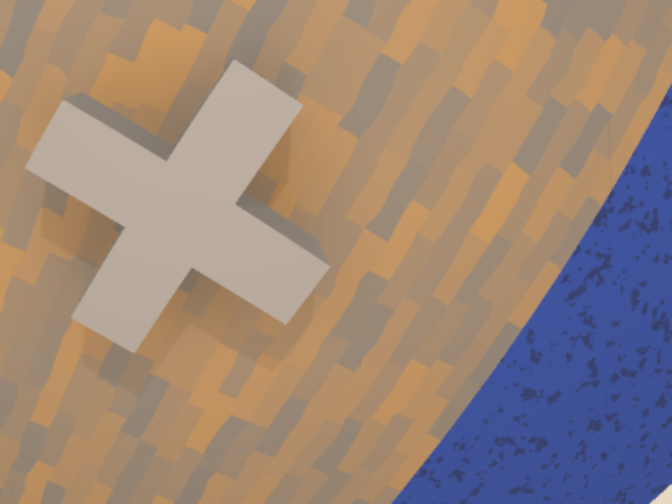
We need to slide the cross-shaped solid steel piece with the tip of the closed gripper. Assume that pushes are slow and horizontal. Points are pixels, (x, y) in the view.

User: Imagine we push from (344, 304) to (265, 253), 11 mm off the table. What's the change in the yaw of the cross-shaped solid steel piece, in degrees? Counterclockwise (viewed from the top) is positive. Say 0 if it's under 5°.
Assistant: 0
